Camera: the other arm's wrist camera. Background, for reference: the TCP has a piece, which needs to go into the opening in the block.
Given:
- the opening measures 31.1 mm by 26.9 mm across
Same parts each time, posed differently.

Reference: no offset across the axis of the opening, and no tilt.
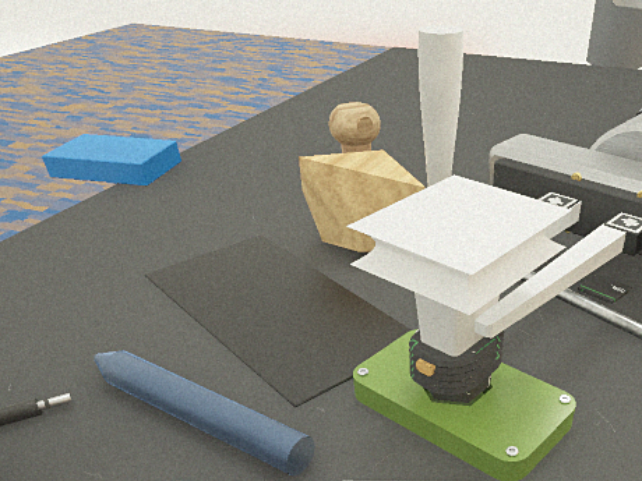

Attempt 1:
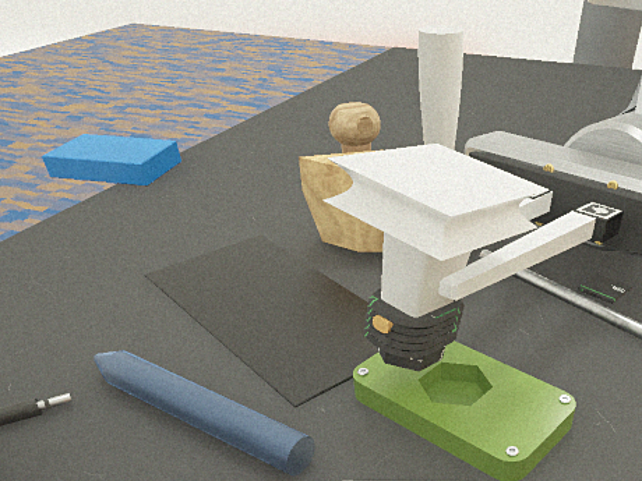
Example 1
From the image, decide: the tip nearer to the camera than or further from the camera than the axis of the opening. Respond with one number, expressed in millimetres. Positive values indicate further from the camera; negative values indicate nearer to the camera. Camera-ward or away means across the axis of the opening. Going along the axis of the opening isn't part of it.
4
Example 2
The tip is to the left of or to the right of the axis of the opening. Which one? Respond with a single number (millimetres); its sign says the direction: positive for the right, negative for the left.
-20
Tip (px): [407, 352]
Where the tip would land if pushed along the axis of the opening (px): [407, 377]
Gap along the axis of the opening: 13 mm

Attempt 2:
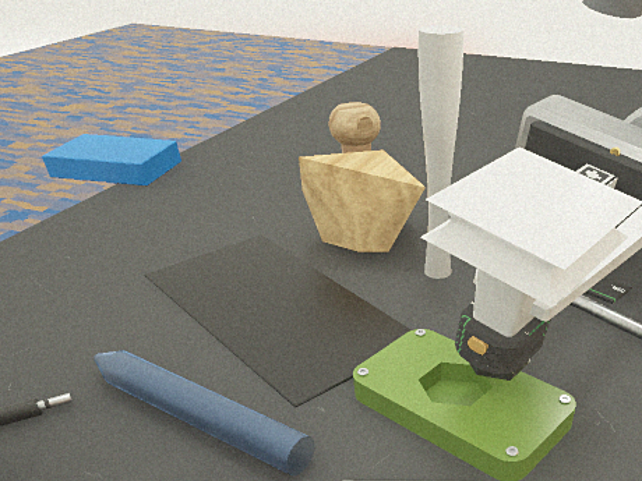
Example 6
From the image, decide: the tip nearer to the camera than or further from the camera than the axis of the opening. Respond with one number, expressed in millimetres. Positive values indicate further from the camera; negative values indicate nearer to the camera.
9
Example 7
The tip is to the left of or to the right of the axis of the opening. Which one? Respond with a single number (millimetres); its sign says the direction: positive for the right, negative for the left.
16
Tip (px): [494, 358]
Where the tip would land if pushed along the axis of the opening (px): [493, 371]
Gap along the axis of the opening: 7 mm

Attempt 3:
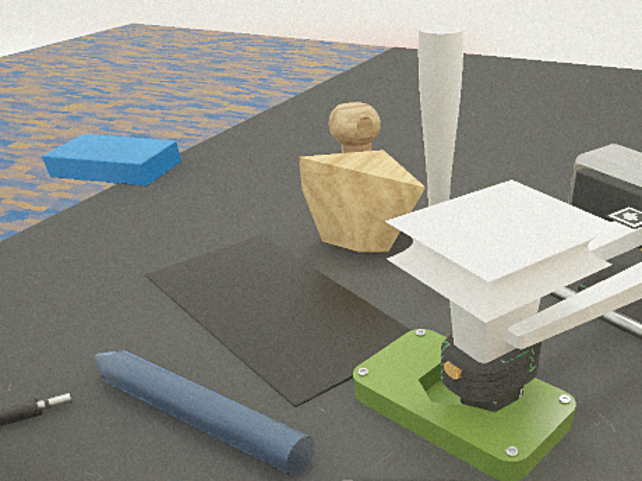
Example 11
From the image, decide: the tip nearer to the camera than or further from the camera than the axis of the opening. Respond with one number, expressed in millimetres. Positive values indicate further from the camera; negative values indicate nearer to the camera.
-4
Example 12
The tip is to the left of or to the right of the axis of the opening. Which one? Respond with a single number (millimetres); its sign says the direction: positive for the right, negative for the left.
13
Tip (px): [487, 390]
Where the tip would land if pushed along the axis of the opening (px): [487, 391]
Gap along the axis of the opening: 0 mm

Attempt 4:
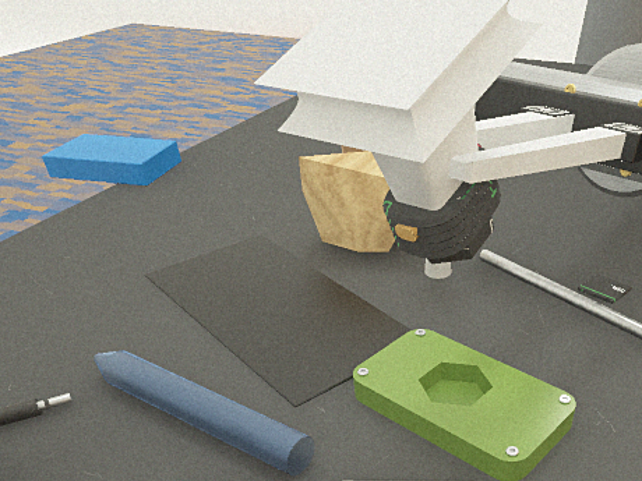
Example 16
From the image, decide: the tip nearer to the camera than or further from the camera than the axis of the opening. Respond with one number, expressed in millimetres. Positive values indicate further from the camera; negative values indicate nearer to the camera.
2
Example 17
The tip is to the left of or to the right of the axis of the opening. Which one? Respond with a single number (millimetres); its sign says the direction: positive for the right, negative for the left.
-3
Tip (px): [453, 237]
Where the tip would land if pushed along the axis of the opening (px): [449, 380]
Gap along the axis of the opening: 63 mm

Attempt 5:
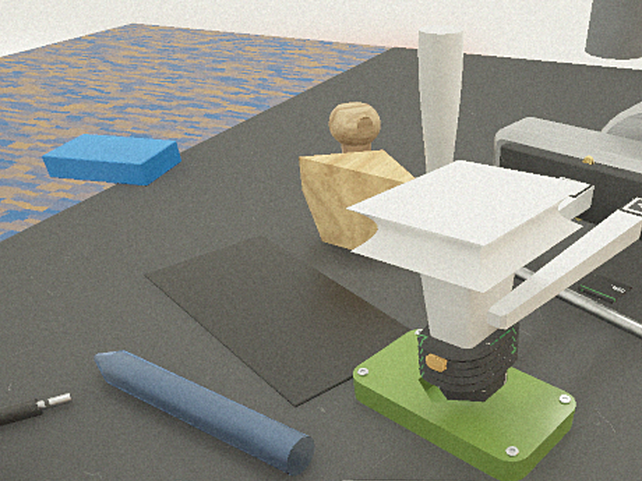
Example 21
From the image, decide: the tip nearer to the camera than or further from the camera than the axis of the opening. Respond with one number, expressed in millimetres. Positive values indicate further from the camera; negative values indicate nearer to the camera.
-14
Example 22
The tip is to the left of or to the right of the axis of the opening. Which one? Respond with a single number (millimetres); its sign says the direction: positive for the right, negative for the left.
5
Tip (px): [468, 382]
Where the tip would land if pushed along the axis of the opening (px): [467, 406]
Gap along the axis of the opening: 12 mm

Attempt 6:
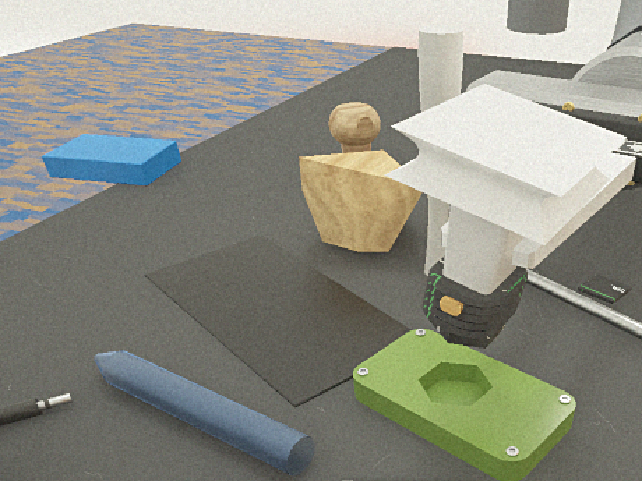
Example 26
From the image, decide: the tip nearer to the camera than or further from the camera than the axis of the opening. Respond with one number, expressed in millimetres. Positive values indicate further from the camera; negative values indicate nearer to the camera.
-6
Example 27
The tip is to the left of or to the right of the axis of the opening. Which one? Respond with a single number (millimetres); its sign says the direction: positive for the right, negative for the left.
3
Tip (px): [465, 325]
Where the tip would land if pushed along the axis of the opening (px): [462, 392]
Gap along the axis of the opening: 32 mm
